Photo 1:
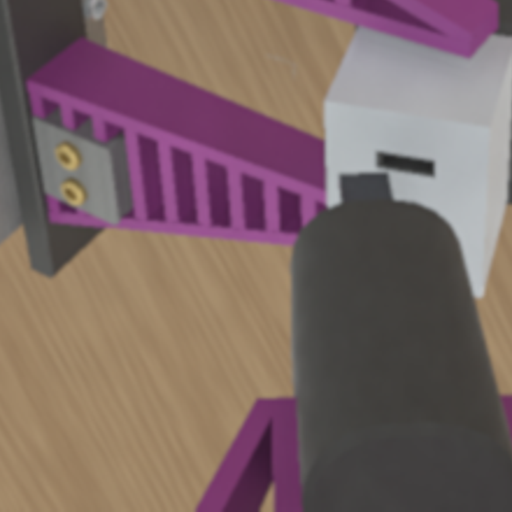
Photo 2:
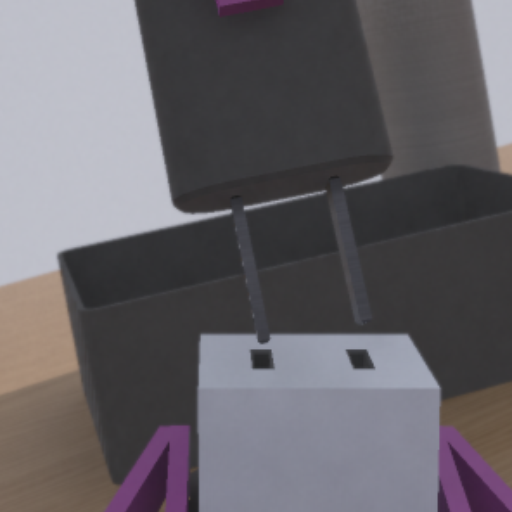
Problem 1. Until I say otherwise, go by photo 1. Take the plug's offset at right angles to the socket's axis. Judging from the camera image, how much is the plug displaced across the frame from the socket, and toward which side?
4.3 mm toward the left
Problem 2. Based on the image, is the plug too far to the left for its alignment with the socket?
Yes
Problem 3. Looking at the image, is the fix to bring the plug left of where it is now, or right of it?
The fix is to bring it right.
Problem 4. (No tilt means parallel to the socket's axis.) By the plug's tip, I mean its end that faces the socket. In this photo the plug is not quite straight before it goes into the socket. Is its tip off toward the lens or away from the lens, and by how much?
Away from the lens, 16°
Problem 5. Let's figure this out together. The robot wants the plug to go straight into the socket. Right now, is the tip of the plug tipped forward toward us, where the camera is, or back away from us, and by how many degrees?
Back away from us, 16 degrees.
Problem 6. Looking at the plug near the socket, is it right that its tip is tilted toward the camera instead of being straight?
No
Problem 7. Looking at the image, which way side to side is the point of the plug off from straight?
Left
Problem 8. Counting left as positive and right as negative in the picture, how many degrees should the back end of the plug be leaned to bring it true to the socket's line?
15°
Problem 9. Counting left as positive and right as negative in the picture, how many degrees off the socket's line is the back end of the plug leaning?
-15°
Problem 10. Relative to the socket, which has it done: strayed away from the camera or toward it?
away
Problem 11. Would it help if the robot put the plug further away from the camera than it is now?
No
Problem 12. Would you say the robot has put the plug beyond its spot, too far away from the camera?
Yes
